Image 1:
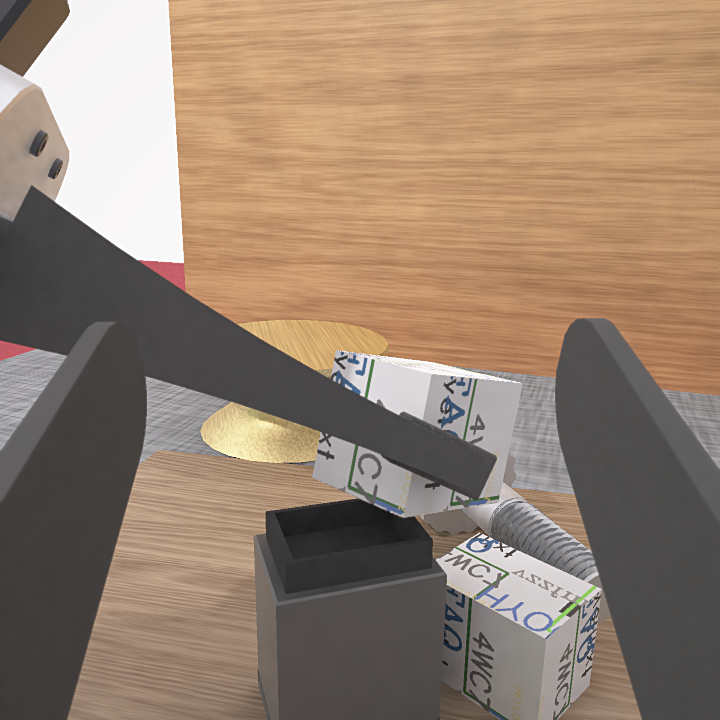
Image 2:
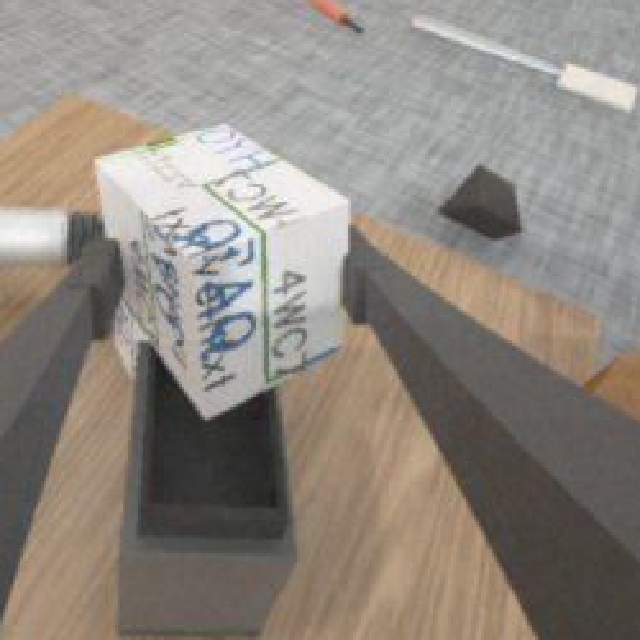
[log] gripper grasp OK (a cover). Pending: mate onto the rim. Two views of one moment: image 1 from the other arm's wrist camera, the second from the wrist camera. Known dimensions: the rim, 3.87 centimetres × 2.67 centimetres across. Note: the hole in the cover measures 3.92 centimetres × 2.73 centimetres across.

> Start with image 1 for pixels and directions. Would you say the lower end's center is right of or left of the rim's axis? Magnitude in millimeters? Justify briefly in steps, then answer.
Lower end at (407, 491), rim at (346, 525)
Gap along the axis ≈ 8.1 mm
Pushed straight on, it lands at (407, 518)
Its miss has a component of 60.8 px right
Scale that way ≈ 3.71 px/mm
Offset = 60.8 / 3.71 = 16.4 mm
So: 16.4 mm right
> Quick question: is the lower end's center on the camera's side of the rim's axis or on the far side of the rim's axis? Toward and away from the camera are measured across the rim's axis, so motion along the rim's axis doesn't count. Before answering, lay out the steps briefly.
Image 1: lower end at (407, 491), rim at (346, 525)
Image 2: lower end at (219, 319), rim at (212, 414)
Let g be the gap along the axis, d the offset away from image 1's camera, and s the offset to the right in image 1
s ≈ 16.4 mm
In image 1 it looks 8.9 mm out along the axis: 0.87 g + 0.5 d - 0.03 s = 8.9
In image 2 it looks -2.4 mm across the axis (right is positive): -0.99 d + 0.14 s = -2.4
Solving: g = 8.1 mm, d = 4.7 mm
So: Far side
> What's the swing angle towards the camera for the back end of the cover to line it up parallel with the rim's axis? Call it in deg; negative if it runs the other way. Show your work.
If it were straight, the cover would be seen about 63° from end-on
It's seen about 76° from end-on
Its back end leans 76 - 63 = 13° away from the camera, so its lower end points towards the camera
So: 13
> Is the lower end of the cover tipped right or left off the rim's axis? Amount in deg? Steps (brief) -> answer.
Lower end at (407, 491)
30 mm back along its center line: (429, 382)
If it were straight, that would be at (411, 385)
The difference has a component of 19.2 px right
At about 3.83 px/mm, that's 19.2 / 3.83 = 5.0 mm
Its back end leans asin(5.0 / 30) = 10° that way, so its lower end points left
So: 10° left
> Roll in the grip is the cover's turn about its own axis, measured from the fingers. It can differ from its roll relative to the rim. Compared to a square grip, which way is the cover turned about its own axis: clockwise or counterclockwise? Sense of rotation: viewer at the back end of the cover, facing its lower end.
Counterclockwise
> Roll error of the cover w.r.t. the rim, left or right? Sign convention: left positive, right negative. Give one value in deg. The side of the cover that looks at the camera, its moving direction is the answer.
-29
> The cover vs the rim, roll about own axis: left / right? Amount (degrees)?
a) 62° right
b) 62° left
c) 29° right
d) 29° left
c
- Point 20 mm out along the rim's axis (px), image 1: (346, 456)
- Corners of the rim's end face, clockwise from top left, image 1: (265, 511), (396, 492), (433, 539), (285, 564)
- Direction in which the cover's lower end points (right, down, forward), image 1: [-0.19, 0.98, 0.06]
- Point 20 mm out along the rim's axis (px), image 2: (223, 357)
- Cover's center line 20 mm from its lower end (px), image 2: (214, 240)
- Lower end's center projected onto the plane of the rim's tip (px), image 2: (215, 341)
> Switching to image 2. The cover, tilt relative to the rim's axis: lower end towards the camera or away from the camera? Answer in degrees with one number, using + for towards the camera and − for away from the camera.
12
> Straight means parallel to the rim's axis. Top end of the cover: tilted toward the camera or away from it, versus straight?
Away
